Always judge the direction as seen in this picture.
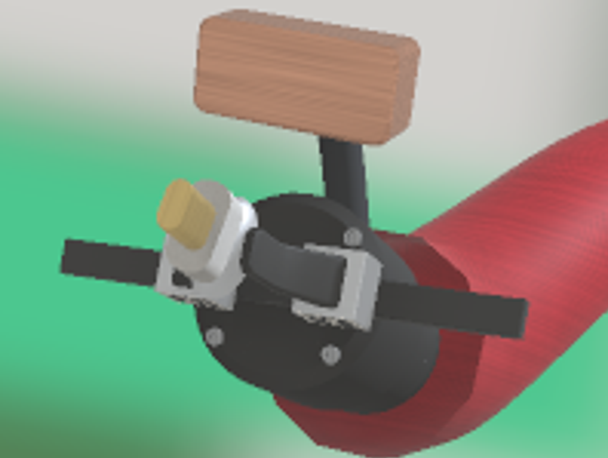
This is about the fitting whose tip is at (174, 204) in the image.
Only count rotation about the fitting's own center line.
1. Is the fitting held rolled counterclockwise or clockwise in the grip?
Clockwise
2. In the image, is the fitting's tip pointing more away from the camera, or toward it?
Toward
